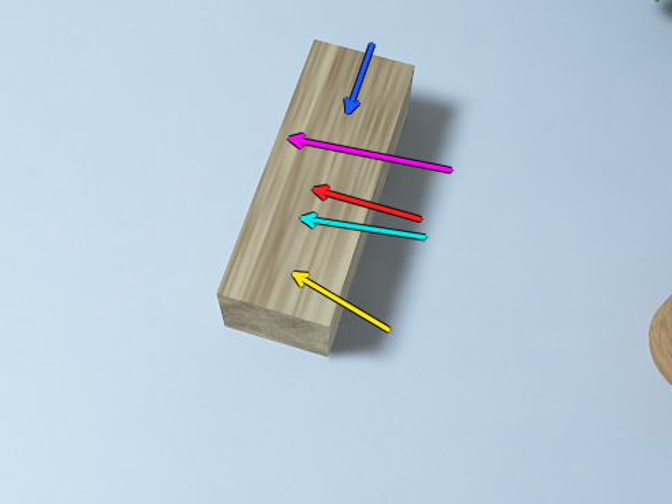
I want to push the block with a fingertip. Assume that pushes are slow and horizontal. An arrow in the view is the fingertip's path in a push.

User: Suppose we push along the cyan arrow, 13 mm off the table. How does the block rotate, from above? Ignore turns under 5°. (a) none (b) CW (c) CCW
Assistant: b

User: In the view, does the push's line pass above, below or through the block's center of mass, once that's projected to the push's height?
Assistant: Below it

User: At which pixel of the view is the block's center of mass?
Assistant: [321, 194]

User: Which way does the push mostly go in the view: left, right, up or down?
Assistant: left

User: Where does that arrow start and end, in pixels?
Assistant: From [424, 237] to [302, 218]
